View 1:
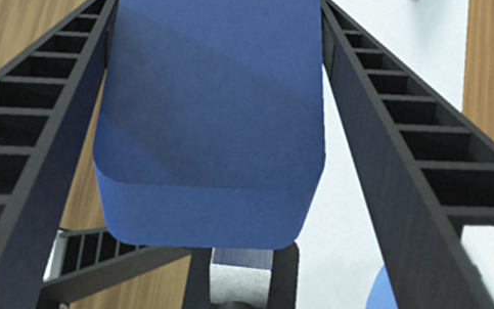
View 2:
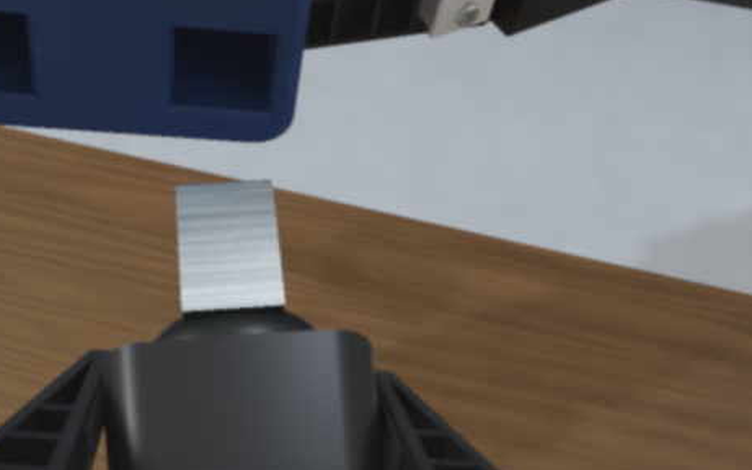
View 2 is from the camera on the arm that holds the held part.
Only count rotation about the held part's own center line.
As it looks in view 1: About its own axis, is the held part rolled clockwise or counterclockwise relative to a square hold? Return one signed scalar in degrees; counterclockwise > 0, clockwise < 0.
-5
